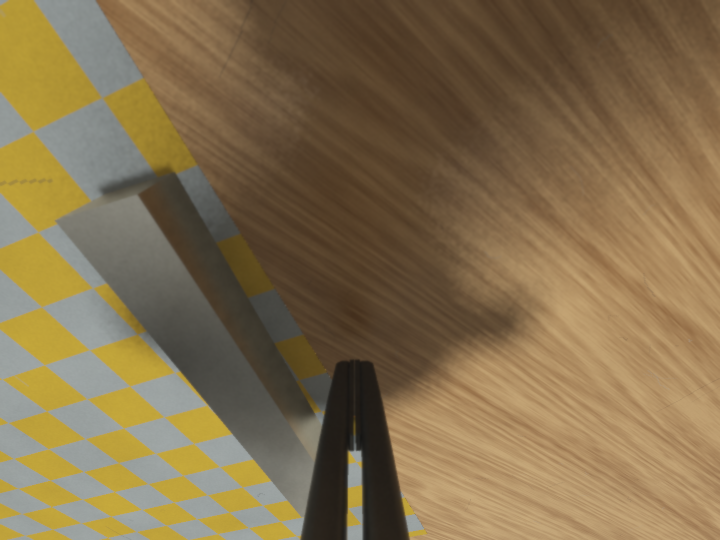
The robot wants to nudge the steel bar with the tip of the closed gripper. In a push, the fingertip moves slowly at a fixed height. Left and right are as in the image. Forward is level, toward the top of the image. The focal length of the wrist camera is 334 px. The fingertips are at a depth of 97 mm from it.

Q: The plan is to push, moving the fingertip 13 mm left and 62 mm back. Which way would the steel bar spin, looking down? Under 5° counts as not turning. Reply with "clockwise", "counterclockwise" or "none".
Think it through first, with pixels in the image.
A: The push goes from (354, 367) to (321, 478).
In the image, it goes mostly down.
The center of mass is at (255, 391).
The push's line passes right of the center of mass.
Pushing down, right of the center of mass, turns it clockwise.
Answer: clockwise

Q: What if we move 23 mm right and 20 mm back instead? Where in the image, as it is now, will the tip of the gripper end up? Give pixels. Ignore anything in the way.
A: (427, 409)
